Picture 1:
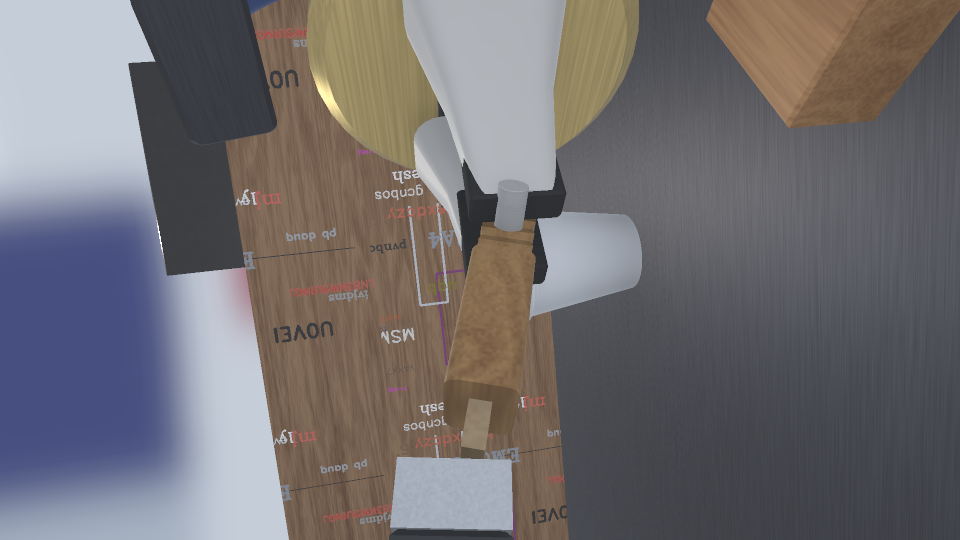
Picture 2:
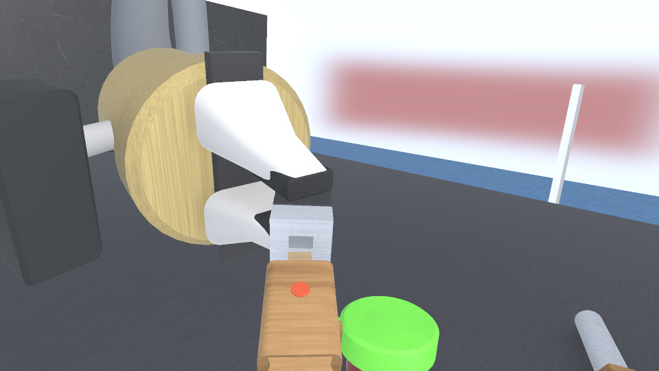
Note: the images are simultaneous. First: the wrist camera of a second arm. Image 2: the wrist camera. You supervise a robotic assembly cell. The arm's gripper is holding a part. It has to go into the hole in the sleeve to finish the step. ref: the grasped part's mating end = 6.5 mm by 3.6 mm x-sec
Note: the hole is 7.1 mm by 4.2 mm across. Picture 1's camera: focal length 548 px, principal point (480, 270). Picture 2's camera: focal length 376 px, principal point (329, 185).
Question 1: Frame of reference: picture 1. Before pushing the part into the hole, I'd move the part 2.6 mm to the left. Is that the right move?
Not yet. Tilt the part's back end 8.0° to the left and 2.3° toward the viewer, pivoting on its tip. Then make that move, and guide it straight in.
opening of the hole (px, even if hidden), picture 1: (453, 478)
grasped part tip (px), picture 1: (472, 456)
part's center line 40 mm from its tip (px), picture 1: (504, 254)
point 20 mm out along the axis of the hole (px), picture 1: (458, 354)
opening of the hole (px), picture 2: (300, 242)
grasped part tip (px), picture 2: (299, 256)
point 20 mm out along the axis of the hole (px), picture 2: (298, 288)
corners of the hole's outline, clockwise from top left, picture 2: (288, 235), (313, 236), (312, 248), (288, 248)
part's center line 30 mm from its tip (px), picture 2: (299, 352)
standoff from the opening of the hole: 3.2 mm
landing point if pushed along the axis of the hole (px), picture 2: (300, 249)
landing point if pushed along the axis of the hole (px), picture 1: (471, 478)
